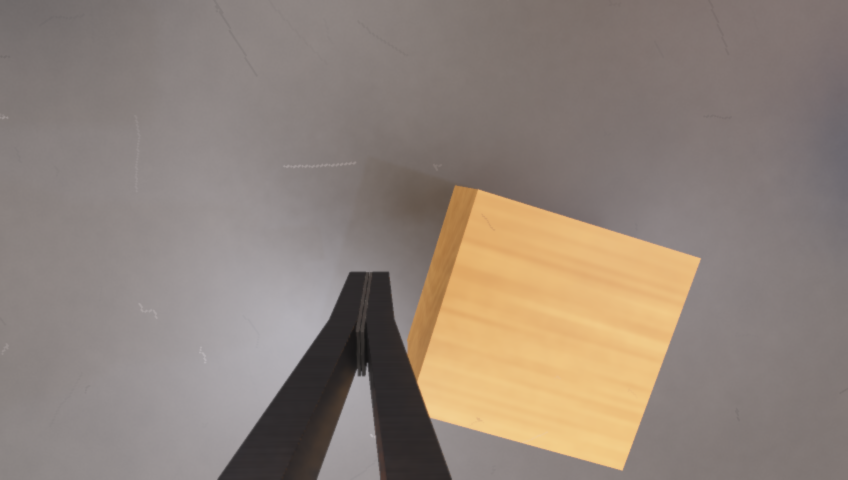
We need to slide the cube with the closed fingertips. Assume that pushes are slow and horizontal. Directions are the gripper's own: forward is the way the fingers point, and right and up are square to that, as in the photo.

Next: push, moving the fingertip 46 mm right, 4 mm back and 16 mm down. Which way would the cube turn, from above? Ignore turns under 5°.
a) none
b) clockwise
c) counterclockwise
c

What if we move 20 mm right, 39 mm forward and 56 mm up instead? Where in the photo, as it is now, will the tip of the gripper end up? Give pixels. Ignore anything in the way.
[437, 74]

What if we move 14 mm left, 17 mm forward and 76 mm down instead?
[340, 463]

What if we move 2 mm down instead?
[370, 296]

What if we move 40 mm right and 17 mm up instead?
[519, 231]

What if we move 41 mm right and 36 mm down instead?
[507, 397]

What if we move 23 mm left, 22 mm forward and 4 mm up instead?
[298, 249]

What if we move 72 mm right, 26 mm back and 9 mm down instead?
[663, 371]
